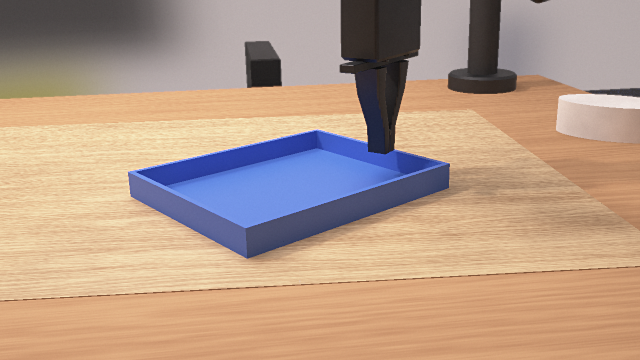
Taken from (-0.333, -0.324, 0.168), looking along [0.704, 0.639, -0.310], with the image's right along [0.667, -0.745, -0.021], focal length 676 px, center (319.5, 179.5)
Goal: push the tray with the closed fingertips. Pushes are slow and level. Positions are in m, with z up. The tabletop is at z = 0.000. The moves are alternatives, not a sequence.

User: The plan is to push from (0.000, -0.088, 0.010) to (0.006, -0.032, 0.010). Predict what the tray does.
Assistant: It slides along with almost no turn.

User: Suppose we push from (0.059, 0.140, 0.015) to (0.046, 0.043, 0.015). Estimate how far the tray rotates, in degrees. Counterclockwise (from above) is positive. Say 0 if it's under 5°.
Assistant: -12

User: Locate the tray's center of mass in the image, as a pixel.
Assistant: (289, 186)

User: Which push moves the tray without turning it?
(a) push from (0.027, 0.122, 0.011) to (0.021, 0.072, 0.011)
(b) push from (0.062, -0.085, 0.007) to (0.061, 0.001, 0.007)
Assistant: (a)

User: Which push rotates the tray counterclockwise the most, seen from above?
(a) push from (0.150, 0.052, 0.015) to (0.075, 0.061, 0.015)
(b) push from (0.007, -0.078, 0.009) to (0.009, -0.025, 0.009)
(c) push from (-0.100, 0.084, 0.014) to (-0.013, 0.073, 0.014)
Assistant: (a)

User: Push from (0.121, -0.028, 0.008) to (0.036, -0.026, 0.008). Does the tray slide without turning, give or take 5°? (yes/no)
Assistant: no

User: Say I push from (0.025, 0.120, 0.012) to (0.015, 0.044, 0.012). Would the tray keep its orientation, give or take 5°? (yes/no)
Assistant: yes

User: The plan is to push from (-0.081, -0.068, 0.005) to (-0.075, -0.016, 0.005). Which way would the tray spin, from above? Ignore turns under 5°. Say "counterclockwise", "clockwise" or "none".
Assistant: clockwise

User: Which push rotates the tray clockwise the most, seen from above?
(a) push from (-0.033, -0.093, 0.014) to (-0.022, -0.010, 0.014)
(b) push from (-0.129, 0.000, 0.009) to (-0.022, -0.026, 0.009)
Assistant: (a)

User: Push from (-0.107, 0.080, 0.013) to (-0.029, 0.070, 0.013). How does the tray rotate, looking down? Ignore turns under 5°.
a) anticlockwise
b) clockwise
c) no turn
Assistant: b
